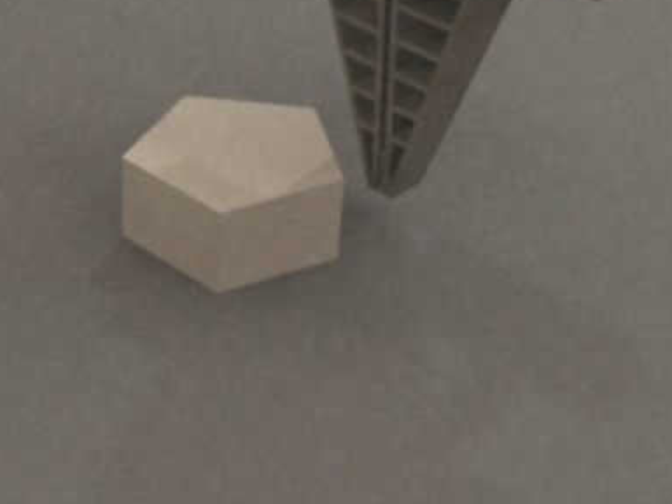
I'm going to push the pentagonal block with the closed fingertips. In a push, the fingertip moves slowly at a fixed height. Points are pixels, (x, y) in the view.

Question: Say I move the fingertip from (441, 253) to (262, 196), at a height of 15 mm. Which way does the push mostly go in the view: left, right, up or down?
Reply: left

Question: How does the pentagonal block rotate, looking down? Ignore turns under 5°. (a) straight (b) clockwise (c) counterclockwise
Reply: a
